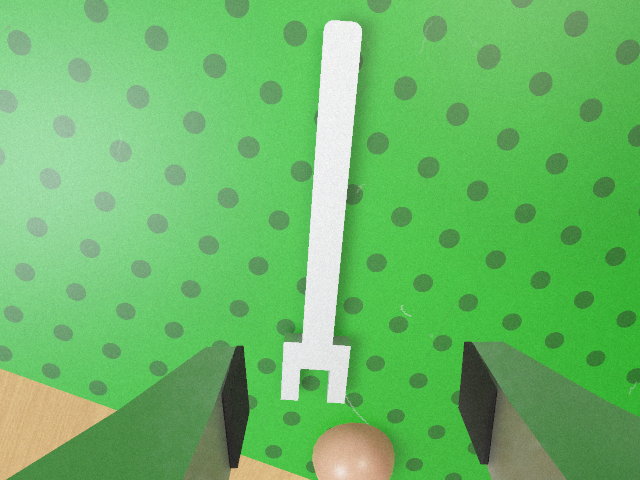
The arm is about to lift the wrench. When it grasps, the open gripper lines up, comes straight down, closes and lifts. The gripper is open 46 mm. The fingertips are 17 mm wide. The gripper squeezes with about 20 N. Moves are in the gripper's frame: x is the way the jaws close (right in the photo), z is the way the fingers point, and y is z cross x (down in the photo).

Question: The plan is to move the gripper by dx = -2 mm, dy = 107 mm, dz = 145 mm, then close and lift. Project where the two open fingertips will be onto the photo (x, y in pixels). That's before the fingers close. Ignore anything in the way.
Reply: [295, 378] and [375, 377]

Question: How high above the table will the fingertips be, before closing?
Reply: 4 mm

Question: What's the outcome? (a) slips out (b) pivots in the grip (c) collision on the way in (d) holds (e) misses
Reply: c

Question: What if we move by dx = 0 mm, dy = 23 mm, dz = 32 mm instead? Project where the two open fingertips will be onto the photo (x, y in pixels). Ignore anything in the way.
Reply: [269, 377] and [425, 374]

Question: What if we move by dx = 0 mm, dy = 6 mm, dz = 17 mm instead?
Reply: [259, 356] and [440, 353]

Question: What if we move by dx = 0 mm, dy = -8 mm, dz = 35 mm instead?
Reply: [262, 279] and [427, 275]

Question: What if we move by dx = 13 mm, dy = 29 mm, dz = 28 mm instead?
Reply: [312, 402] and [470, 399]

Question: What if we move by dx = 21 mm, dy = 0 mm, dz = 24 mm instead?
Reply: [338, 320] and [514, 317]
